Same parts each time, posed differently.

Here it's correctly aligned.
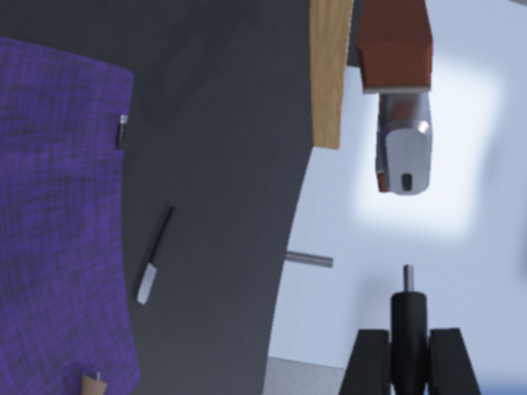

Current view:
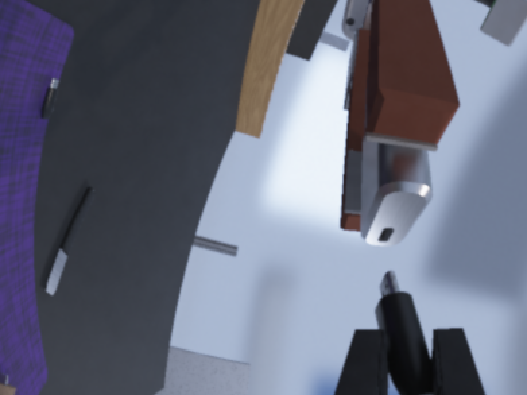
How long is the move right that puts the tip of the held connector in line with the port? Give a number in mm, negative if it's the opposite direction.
0.0
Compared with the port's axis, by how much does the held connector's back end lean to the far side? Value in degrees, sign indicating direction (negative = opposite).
-13
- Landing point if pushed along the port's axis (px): x=385, y=235

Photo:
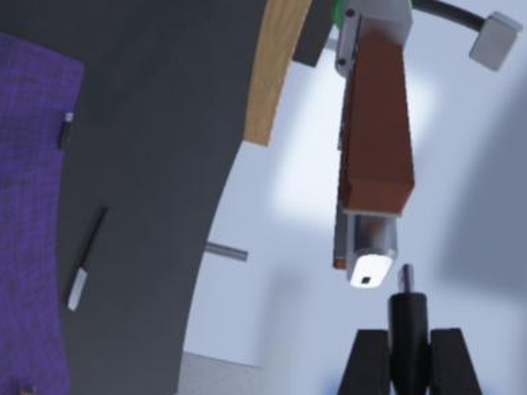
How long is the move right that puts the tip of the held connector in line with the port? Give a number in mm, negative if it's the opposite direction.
-11.0
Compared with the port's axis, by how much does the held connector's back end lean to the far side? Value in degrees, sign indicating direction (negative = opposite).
+4
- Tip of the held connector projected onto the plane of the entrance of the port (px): x=403, y=240

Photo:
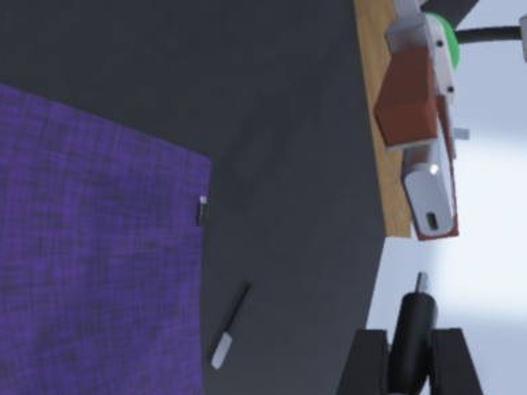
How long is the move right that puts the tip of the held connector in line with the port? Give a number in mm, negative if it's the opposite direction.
+1.8
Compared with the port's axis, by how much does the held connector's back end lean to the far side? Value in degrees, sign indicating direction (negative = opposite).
0
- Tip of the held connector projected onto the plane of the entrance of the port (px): x=426, y=205

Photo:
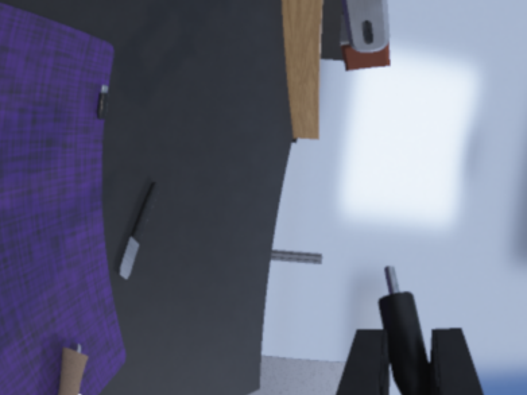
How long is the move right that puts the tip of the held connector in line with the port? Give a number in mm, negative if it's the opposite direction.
-1.4
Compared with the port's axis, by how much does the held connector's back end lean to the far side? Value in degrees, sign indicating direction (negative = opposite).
+1
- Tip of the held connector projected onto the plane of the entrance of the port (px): x=375, y=90
